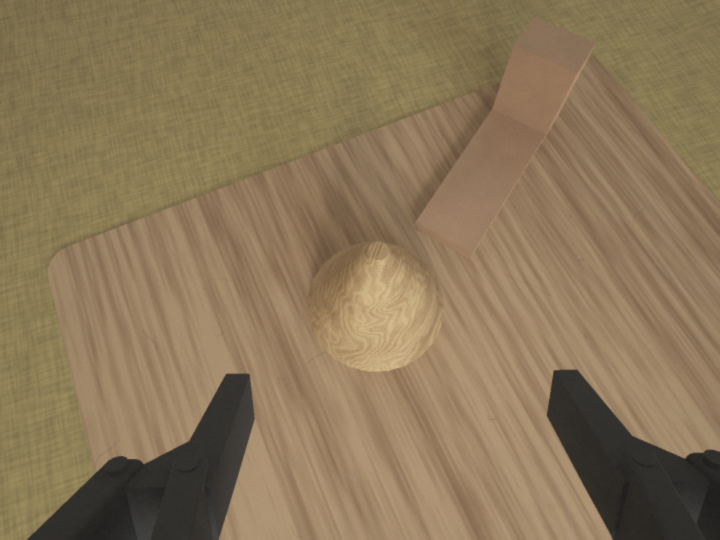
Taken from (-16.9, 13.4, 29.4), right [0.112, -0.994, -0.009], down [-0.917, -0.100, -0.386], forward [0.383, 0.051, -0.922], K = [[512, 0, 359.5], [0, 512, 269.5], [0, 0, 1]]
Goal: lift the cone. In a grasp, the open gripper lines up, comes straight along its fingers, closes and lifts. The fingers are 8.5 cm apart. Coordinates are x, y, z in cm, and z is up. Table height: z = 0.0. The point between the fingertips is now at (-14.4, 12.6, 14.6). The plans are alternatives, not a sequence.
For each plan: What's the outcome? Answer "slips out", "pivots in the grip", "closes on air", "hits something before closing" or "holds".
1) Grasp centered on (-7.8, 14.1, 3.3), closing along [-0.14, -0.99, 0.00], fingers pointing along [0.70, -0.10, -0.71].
slips out
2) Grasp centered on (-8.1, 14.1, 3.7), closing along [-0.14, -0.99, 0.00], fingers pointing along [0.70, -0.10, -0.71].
slips out
